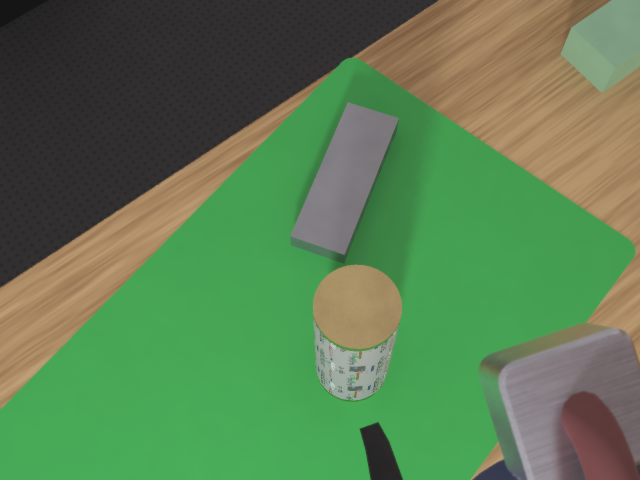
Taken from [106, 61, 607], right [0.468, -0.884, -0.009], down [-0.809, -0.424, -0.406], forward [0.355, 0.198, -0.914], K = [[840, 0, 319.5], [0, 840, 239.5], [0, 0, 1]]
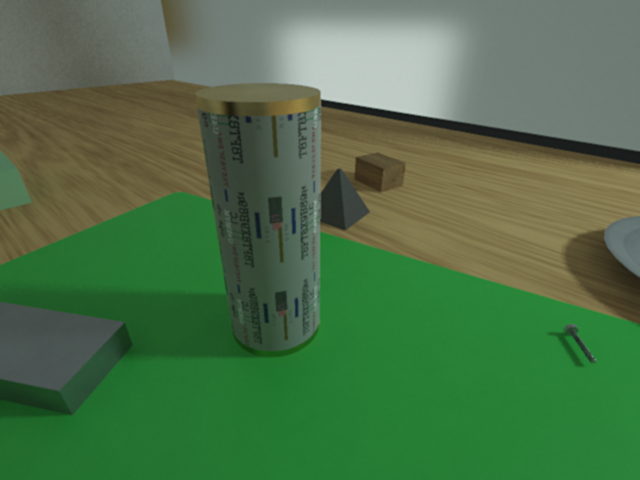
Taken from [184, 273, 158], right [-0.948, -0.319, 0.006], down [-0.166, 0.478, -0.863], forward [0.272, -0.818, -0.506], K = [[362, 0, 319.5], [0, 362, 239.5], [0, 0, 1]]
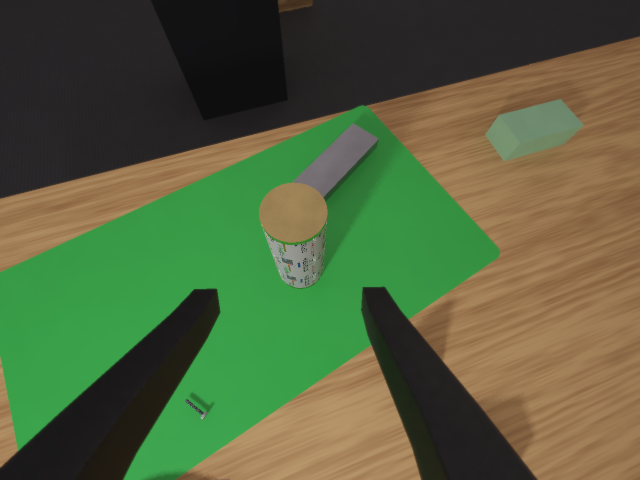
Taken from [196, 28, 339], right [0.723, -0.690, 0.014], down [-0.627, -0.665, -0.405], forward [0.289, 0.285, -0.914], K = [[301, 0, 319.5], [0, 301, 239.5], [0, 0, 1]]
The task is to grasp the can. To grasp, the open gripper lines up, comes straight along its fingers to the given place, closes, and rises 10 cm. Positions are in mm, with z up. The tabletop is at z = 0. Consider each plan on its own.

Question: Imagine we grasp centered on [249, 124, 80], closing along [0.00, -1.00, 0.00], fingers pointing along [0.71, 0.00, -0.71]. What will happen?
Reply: It's held firmly, and lifts cleanly.

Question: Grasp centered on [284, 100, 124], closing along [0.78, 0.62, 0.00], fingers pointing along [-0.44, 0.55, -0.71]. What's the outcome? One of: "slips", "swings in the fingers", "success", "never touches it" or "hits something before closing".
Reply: never touches it

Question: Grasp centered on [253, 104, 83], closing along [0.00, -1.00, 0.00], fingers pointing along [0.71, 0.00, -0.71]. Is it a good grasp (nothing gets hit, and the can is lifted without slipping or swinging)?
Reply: No
